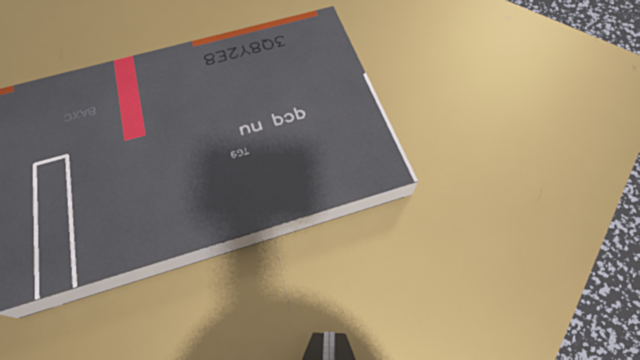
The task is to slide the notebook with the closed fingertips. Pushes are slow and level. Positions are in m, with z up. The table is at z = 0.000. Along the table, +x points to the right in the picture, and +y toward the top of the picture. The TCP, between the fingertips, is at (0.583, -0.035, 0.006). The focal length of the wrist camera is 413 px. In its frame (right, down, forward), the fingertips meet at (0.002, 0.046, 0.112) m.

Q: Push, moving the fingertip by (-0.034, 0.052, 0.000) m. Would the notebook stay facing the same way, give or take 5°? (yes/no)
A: yes
